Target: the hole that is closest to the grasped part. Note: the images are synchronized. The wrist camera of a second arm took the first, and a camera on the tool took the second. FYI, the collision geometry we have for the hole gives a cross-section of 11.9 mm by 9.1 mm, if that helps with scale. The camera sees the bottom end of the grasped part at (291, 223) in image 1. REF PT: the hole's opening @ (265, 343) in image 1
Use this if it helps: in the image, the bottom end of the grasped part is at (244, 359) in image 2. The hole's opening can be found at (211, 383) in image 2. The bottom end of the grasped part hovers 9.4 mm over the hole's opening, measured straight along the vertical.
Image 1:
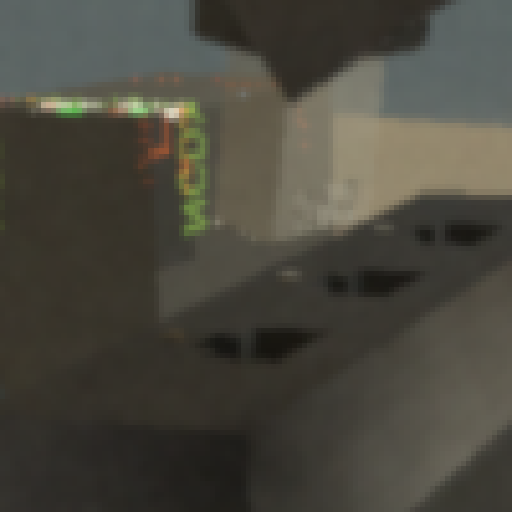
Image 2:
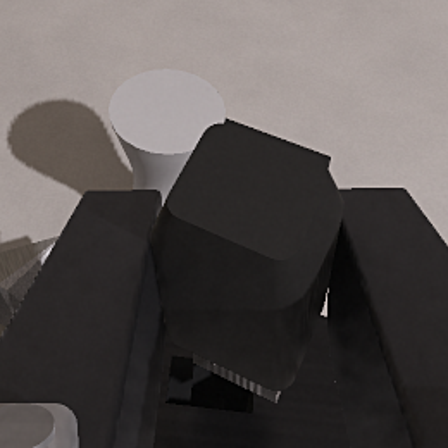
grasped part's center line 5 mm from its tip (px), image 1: (297, 164)
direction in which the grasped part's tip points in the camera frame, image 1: [-0.07, 0.91, 0.41]
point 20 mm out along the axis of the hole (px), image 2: (221, 304)
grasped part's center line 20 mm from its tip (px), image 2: (246, 296)
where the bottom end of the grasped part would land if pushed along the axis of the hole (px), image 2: (238, 394)
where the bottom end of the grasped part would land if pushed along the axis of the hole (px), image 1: (294, 334)
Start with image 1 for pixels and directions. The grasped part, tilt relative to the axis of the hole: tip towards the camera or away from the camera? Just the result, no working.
away
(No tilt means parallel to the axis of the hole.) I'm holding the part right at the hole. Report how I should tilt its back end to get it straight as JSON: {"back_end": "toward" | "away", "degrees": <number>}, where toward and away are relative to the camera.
{"back_end": "away", "degrees": 7}
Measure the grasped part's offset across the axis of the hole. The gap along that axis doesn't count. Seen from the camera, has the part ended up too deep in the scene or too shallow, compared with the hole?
Too deep
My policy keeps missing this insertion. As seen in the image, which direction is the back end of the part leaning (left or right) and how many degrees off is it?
Right, 7 degrees
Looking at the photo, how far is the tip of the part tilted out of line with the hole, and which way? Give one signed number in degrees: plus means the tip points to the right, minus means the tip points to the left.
-7°
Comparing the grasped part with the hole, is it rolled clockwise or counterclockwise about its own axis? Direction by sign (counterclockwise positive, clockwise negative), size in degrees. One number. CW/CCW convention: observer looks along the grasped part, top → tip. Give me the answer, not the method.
-21
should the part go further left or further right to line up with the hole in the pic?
further left
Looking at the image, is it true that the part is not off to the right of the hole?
No
